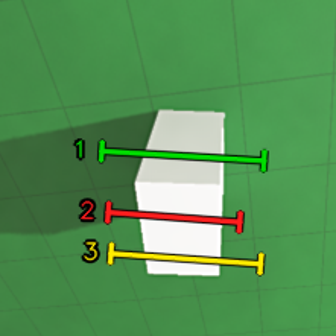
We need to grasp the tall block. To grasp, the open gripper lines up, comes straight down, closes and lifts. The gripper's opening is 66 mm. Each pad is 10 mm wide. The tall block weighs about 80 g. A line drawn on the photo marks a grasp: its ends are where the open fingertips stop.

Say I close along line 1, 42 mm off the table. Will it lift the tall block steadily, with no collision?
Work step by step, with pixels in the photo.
Open fingertips: (101, 151) and (264, 160)
Way in: clear.
The fingers overlap it by 26 mm from their tips.
Width at the pads: 30 mm
Once gripped, the pads press on it head-on.
Weight: about 80 g
Center of mass: (187, 189), 20 mm horizontally from the middle of where it's gripped
The pads can hold that.
Answer: Yes.
